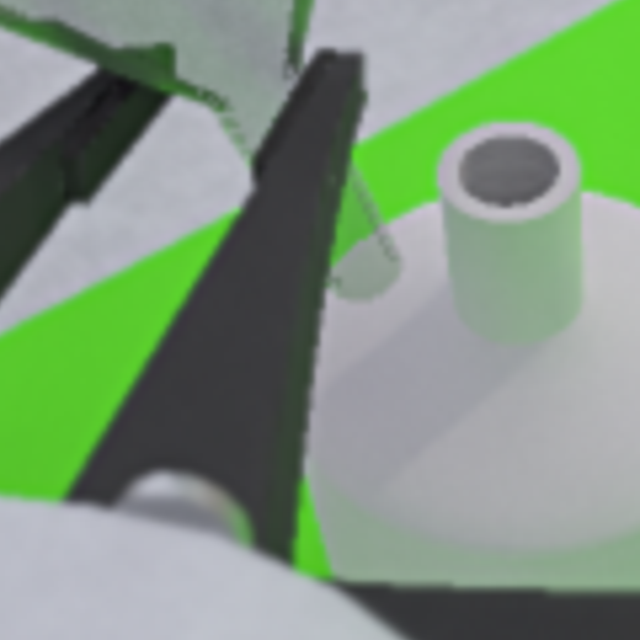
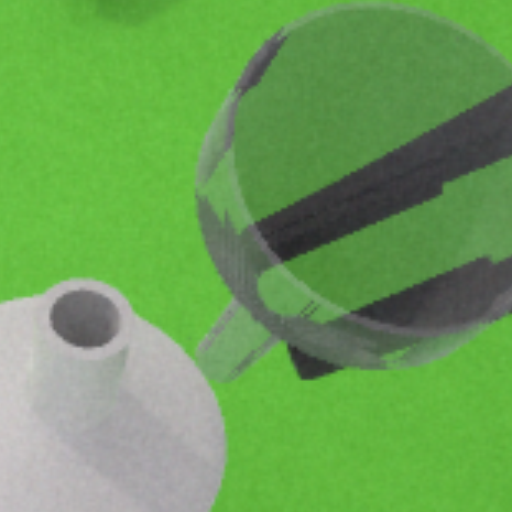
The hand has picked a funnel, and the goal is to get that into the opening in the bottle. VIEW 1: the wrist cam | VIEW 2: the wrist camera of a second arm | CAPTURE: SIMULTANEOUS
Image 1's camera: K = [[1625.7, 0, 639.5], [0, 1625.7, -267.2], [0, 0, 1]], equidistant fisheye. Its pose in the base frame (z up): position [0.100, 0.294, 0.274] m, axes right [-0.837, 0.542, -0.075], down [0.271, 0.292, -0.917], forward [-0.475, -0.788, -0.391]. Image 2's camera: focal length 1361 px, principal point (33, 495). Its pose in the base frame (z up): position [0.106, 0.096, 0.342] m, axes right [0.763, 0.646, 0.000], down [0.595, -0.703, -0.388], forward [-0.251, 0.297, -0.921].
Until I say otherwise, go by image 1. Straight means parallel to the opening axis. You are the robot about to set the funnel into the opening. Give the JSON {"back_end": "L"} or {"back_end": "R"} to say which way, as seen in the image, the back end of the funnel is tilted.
{"back_end": "L"}
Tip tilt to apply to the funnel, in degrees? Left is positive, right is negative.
+15°
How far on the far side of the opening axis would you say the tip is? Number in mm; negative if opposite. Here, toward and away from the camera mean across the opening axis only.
-13.4
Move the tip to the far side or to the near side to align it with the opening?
Far side
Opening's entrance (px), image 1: (508, 170)
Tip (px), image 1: (365, 272)
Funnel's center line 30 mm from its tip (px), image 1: (230, 36)
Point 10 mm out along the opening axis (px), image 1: (503, 96)
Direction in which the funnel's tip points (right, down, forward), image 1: [0.27, 0.83, 0.49]
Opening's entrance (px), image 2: (85, 318)
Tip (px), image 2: (221, 358)
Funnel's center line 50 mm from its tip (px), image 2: (369, 197)
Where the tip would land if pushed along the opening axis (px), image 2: (218, 366)
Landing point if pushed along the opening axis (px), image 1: (368, 285)
